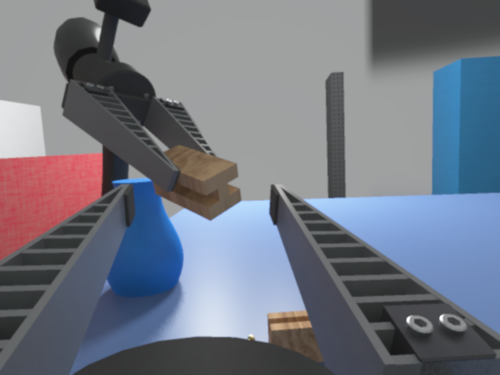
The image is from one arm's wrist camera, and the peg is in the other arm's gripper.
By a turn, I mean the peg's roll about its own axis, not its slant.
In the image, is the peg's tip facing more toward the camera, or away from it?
toward
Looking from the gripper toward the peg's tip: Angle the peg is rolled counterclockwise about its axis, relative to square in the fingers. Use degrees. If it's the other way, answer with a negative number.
-25
